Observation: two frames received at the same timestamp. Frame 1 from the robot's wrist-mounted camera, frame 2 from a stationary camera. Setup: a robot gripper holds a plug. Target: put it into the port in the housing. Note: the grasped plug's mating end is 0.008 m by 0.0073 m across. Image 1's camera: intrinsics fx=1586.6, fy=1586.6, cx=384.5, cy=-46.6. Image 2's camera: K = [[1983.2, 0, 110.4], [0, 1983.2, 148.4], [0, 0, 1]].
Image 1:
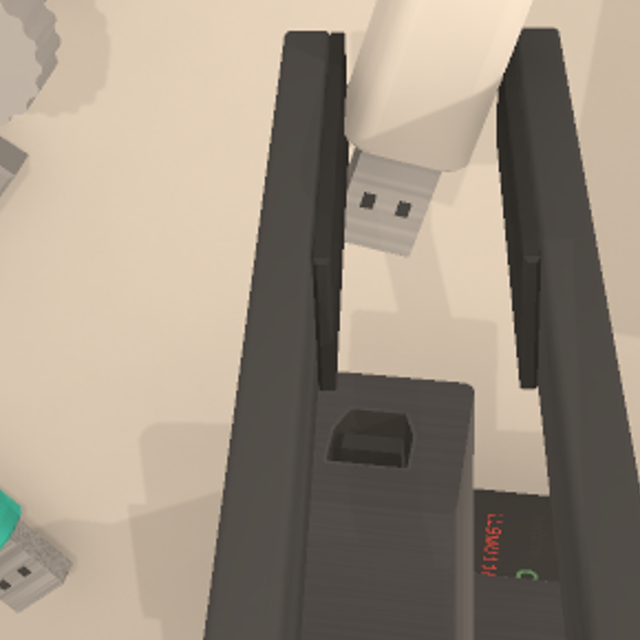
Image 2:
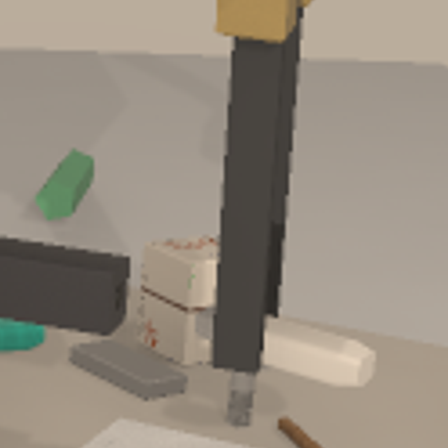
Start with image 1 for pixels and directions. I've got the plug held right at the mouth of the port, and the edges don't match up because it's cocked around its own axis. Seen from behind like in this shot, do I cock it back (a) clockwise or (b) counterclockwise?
a
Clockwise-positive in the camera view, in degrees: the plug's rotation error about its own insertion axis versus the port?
-8°
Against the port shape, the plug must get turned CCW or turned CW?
CW
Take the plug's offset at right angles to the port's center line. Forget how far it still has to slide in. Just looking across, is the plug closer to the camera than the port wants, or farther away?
farther away
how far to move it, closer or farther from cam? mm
closer, 3.5 mm
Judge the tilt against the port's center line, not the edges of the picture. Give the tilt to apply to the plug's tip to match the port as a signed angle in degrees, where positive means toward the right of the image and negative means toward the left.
+18°
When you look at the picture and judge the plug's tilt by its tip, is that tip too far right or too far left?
The tip is too far left.
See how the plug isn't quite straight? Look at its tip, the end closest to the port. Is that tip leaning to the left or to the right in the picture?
Left
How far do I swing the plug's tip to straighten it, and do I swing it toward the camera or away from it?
2°, toward the camera
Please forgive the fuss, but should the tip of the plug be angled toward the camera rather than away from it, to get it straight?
Yes
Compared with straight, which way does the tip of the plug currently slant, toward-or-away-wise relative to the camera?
Away from the camera
